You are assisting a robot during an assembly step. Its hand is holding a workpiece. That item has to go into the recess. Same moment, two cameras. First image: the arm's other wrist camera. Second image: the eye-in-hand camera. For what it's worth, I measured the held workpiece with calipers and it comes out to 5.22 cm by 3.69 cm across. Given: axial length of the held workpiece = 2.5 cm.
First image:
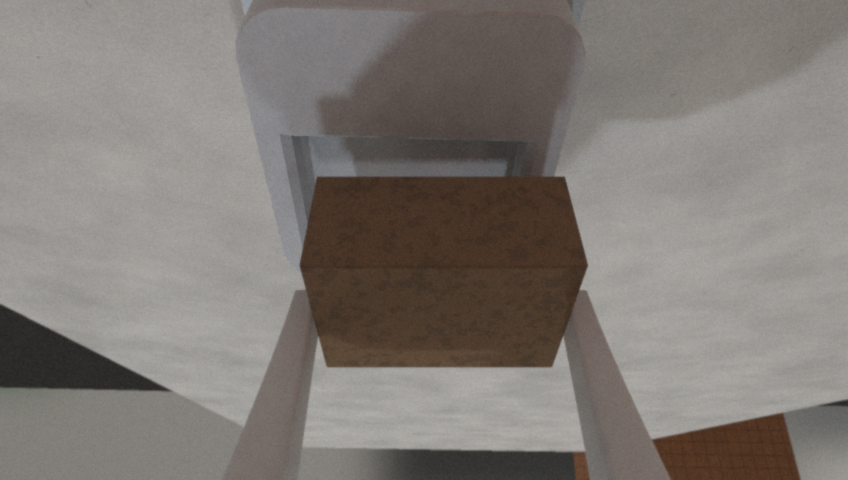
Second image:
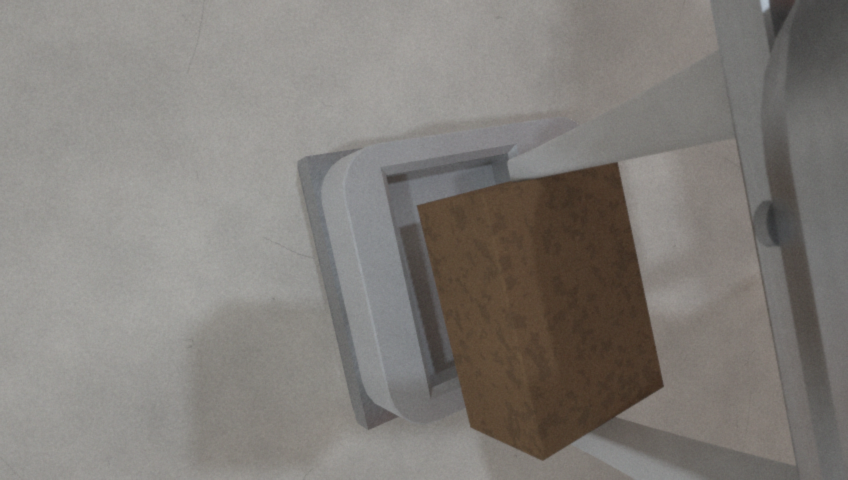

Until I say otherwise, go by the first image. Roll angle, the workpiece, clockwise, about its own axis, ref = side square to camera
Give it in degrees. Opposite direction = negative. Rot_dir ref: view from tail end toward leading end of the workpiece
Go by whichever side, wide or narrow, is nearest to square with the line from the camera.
2
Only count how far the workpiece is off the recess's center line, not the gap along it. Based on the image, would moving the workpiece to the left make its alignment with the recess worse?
No
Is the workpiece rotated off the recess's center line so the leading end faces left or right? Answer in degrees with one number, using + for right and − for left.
0
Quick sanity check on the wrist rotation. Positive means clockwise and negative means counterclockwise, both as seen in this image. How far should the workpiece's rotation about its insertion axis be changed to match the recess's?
2°
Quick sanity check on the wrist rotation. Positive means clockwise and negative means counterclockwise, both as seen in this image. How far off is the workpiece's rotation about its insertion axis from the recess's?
-2°
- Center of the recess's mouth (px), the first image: x=408, y=205
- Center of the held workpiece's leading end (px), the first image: x=439, y=234
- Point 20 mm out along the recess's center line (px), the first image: x=406, y=267
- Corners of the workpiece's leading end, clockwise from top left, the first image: x=317, y=175, x=564, y=175, x=537, y=282, x=337, y=282
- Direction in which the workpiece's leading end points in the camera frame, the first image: [0.00, -0.74, 0.67]
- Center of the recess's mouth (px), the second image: x=476, y=264
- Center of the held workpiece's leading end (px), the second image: x=505, y=294
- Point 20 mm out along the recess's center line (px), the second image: x=527, y=264
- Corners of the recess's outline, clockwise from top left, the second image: x=389, y=174, x=512, y=151, x=549, y=341, x=436, y=389
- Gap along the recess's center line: 10 mm
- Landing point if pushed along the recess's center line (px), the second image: x=482, y=292
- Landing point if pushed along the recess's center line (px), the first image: x=438, y=205
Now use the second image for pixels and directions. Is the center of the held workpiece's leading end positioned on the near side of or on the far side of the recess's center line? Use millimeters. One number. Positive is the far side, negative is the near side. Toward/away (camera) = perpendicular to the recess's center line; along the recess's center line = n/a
2
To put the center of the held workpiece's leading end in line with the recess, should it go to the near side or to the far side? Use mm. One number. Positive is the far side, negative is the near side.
-2
